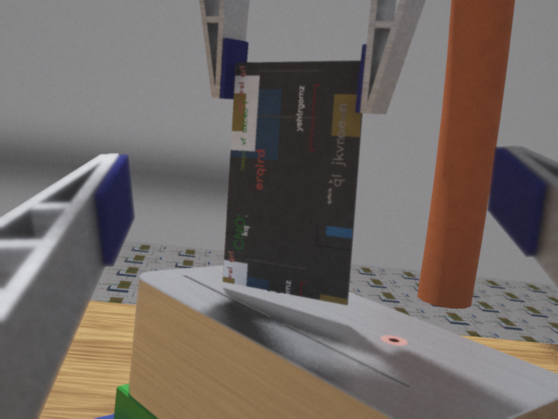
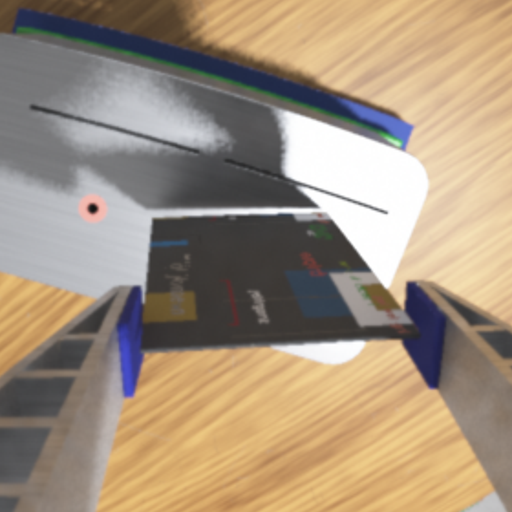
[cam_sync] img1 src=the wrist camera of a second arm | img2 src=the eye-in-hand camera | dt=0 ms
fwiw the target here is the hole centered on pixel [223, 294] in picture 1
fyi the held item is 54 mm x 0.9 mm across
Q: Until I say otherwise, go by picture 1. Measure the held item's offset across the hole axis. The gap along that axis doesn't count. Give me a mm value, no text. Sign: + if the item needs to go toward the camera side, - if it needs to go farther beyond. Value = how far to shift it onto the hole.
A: -4

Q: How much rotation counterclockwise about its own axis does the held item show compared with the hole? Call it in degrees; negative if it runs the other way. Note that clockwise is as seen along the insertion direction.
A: 18

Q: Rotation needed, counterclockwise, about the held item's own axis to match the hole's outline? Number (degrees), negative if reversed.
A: -18

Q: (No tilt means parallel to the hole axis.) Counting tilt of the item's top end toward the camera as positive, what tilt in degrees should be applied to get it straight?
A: 4°

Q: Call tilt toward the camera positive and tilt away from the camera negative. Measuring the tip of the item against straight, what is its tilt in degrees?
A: +4°
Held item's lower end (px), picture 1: [281, 293]
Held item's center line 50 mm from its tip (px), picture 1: [290, 159]
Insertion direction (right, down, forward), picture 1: [-0.12, 0.98, 0.15]
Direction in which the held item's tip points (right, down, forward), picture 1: [-0.07, 0.99, 0.08]
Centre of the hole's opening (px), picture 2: [308, 186]
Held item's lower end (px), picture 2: [240, 214]
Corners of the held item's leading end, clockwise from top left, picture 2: [156, 217], [323, 211], [323, 214], [156, 220]
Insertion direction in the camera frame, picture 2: [-0.01, -0.43, 0.90]
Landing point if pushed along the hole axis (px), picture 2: [240, 211]
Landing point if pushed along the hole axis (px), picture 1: [280, 304]

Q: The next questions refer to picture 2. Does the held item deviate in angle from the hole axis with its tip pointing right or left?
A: Left

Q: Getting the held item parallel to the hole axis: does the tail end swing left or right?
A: Left
